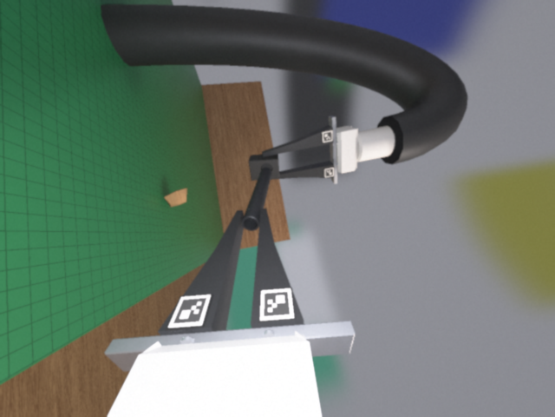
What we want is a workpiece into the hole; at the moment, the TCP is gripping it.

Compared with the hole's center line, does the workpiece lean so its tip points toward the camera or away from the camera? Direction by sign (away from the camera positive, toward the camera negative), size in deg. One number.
-1.8

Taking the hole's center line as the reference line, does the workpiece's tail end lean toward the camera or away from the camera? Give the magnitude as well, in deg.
Away, 1.8 deg

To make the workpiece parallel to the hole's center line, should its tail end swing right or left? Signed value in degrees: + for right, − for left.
4.2

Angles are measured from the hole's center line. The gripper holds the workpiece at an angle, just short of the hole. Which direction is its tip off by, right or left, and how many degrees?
Right, 4.2 degrees

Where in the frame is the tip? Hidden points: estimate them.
[266, 172]

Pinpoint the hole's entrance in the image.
[266, 168]

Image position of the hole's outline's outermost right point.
[272, 169]

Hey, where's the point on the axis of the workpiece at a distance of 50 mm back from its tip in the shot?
[261, 188]

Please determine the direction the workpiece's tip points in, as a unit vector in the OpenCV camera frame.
[0.07, -0.54, 0.84]

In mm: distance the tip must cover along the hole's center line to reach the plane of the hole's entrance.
Unclear at this size: probably 0 to 26 mm. A closer look would settle it.

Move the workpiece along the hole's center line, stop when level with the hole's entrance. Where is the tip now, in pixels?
[266, 168]

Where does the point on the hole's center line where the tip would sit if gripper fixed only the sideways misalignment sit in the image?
[266, 173]
